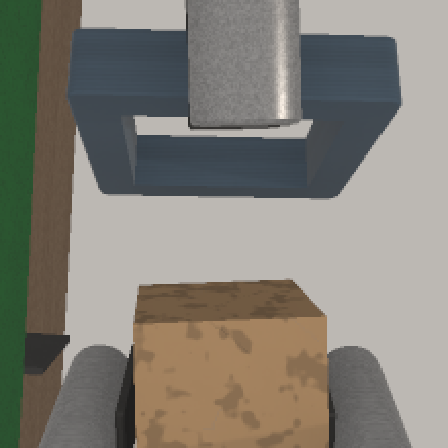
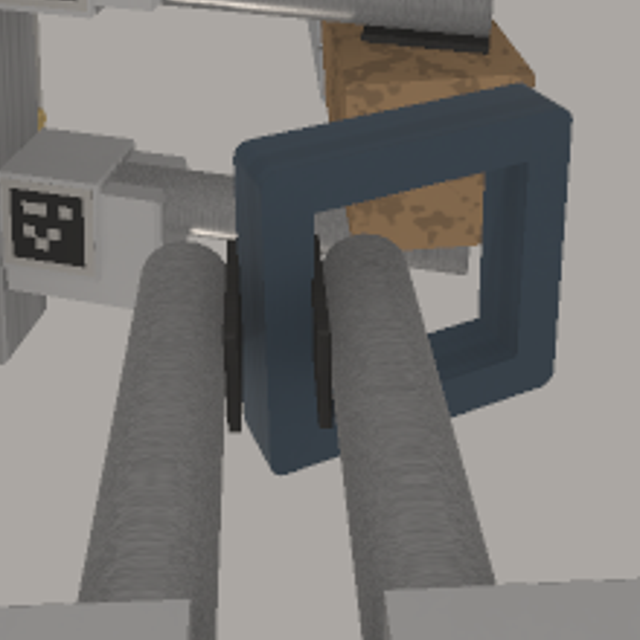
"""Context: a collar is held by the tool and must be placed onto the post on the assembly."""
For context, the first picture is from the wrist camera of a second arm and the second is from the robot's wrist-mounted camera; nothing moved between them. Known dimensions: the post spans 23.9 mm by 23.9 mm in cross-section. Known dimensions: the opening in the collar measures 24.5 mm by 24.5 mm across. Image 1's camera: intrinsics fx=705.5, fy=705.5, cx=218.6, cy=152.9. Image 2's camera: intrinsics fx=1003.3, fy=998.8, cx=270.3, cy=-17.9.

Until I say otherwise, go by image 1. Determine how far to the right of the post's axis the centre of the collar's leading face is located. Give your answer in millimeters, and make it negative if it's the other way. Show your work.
Leading end at (226, 156), post at (222, 299)
Gap along the axis ≈ 20.0 mm
Pushed straight on, it lands at (230, 315)
Its miss has a component of 7.2 px to the right
Scale that way ≈ 7.54 px/mm
Offset = 7.2 / 7.54 = 1.0 mm
Answer: +1.0

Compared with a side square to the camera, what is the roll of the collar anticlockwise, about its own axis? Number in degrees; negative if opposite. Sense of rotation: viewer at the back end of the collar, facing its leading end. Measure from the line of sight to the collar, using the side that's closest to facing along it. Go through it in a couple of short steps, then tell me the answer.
Across its leading end, its midline runs from (85, 154) to (365, 159)
Square to the camera, that would run from (86, 156) to (367, 157)
So it's rolled about 3° anticlockwise
Answer: +3

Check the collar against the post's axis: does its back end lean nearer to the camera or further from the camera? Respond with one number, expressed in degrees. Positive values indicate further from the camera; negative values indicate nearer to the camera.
+21

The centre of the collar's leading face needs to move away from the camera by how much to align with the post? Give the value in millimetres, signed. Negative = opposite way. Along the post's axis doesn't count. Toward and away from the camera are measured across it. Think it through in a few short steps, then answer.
Image 1: leading end at (226, 156), post at (222, 299)
Image 2: leading end at (387, 253), post at (441, 165)
Let g be the gap along the axis, d the offset away from image 1's camera, and s the offset to the right in image 1
s ≈ 1.0 mm
In image 1 it looks 17.4 mm out along the axis: 0.98 g + 0.22 d = 17.4
In image 2 it looks -9.2 mm across the axis (right is positive): 0.91 d - 0.41 s = -9.2
Solving: g = 19.9 mm, d = -9.7 mm
Answer: +9.7

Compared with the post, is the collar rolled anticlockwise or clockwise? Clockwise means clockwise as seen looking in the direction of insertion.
Clockwise

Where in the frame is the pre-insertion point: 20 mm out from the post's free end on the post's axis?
(219, 155)

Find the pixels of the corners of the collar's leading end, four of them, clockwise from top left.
(63, 93), (406, 101), (336, 200), (100, 195)

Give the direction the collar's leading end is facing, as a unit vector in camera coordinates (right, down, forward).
[0.00, 0.94, -0.35]

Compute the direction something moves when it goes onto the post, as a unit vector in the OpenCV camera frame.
[0.02, 1.00, 0.01]

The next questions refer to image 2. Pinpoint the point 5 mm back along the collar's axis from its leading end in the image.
(410, 277)

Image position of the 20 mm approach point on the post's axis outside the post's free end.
(475, 246)

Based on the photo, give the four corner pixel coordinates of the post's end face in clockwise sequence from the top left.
(345, 86), (534, 73), (533, 241), (353, 253)

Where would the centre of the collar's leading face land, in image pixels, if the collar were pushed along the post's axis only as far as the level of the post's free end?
(367, 171)

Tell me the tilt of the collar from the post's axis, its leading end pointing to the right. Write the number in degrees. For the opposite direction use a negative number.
-20

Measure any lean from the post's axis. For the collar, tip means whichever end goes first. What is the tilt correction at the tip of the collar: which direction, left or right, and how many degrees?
Right, 20°
